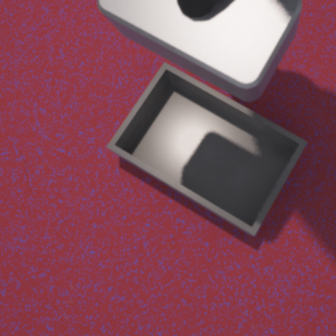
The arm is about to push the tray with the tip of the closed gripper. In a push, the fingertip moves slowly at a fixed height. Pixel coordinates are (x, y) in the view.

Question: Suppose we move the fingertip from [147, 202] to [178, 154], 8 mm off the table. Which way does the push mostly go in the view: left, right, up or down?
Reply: up

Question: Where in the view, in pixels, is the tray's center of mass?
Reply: [208, 151]

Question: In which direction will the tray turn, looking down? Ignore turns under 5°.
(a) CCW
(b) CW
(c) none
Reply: b
